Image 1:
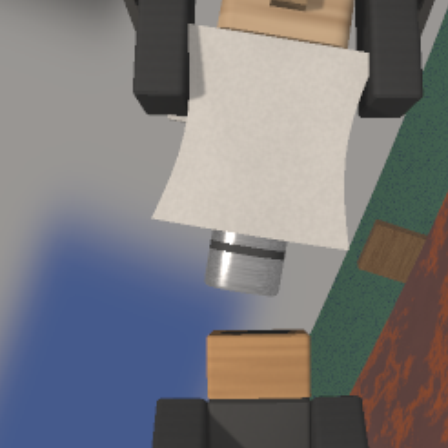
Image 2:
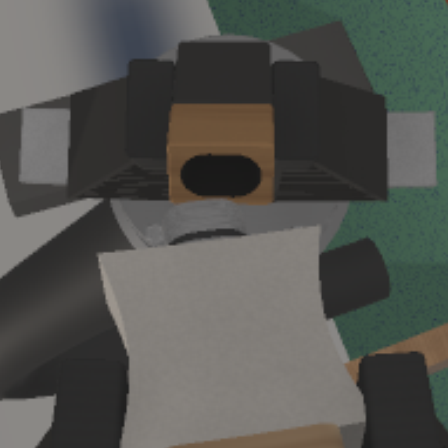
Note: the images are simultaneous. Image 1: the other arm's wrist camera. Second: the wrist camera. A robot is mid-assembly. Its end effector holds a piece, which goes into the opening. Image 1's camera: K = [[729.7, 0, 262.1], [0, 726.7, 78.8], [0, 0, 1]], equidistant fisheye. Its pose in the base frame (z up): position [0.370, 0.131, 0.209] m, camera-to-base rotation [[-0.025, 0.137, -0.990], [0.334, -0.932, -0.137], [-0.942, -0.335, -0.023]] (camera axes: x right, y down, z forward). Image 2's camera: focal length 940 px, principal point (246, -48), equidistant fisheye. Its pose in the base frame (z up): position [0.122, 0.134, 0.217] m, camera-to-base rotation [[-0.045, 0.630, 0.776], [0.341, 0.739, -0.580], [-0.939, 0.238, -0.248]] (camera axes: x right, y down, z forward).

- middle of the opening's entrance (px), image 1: (258, 332)
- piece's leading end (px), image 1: (240, 289)
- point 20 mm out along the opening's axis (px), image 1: (256, 217)
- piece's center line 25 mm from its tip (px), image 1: (264, 144)
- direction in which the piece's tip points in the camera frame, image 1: [-0.16, 0.97, -0.17]
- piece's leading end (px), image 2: (201, 218)
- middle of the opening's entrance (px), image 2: (220, 176)
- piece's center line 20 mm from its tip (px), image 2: (222, 323)
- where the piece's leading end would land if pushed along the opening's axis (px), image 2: (203, 186)
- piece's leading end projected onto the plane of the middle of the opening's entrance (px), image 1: (241, 333)
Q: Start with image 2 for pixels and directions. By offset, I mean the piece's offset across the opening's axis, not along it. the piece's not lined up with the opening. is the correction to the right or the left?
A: to the right
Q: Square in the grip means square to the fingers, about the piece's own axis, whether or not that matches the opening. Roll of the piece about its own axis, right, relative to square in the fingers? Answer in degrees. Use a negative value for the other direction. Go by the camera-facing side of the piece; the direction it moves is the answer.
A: 0
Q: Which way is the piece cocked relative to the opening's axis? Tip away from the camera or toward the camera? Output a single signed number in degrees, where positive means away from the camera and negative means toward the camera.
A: -5
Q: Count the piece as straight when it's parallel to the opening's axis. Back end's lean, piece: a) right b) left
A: a
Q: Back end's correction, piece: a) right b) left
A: b
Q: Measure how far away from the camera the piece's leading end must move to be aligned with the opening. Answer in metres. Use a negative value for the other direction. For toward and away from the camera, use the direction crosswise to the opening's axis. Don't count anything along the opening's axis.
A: -0.0023
